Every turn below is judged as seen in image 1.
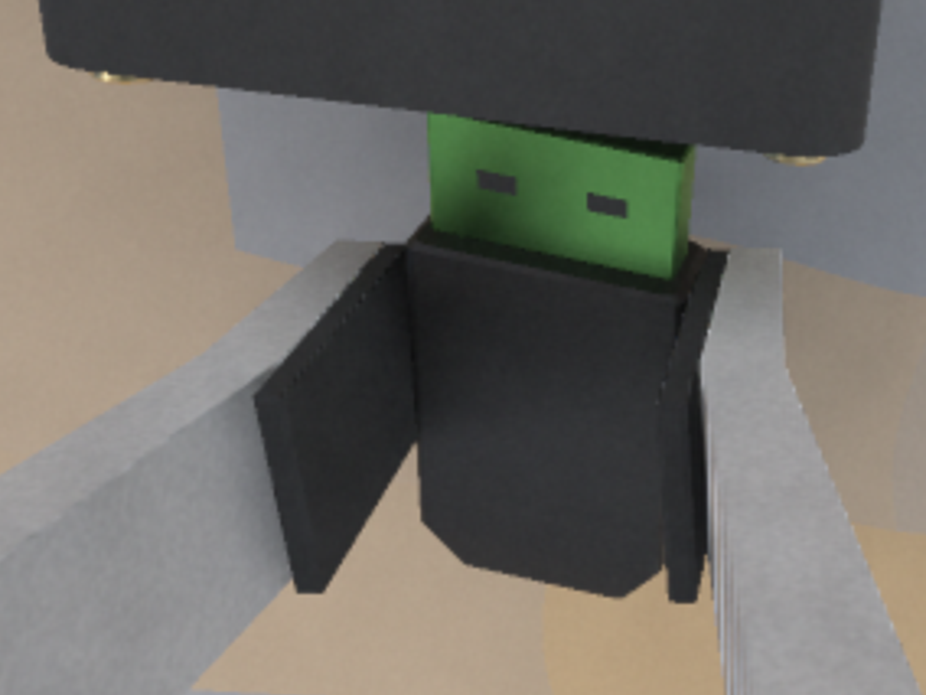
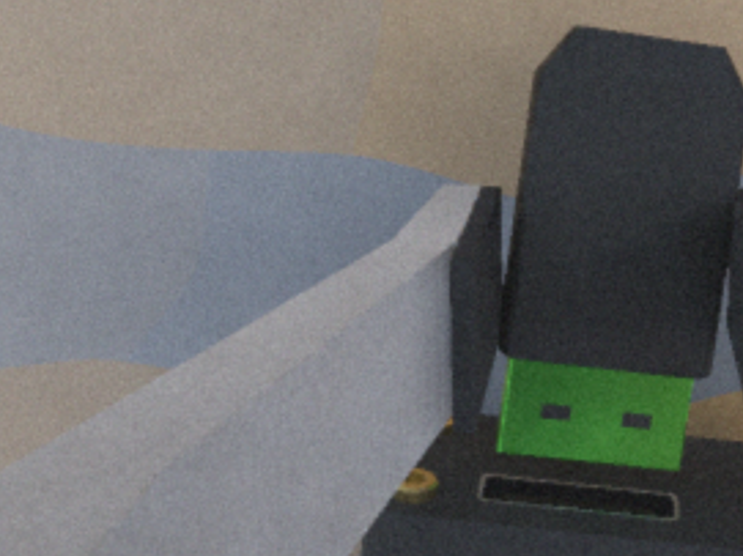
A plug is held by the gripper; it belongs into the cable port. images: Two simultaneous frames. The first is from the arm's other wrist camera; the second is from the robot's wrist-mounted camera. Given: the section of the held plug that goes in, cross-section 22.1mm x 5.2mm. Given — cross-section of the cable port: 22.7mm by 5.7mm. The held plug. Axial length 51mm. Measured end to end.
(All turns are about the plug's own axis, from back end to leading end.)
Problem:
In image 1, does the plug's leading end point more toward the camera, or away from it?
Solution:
Toward
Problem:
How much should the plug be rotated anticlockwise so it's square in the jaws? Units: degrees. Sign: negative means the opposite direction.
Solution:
8
